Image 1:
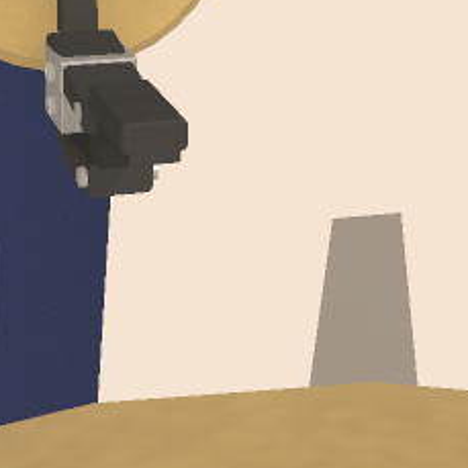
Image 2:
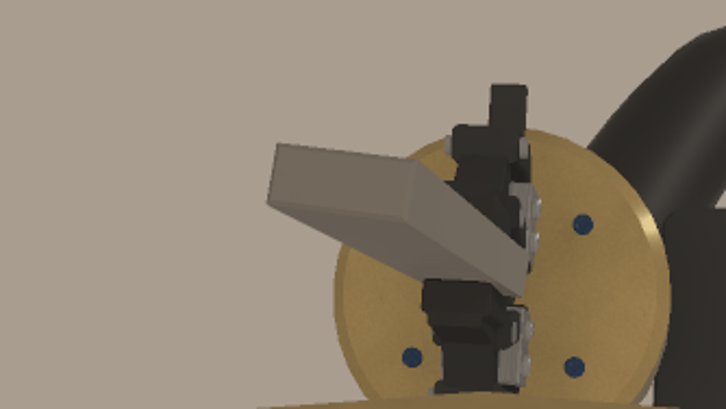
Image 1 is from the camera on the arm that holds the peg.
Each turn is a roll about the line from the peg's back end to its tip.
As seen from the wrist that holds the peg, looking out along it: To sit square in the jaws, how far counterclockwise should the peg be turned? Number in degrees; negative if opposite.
-5
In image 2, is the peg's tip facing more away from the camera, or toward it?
Toward
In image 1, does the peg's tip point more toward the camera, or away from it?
Away
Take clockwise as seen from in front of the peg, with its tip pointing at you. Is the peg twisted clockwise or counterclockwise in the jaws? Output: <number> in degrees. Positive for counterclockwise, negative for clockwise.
-5
